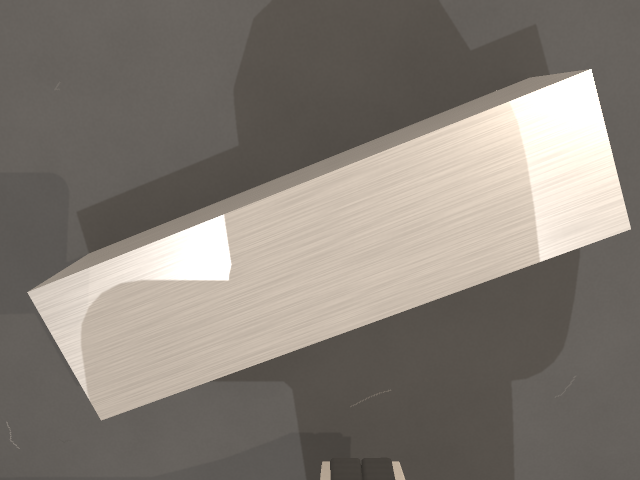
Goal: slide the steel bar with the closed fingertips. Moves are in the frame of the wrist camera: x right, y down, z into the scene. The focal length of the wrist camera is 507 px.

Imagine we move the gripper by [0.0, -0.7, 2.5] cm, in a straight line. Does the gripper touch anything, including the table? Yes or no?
Yes

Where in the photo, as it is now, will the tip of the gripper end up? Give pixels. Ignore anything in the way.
[354, 421]
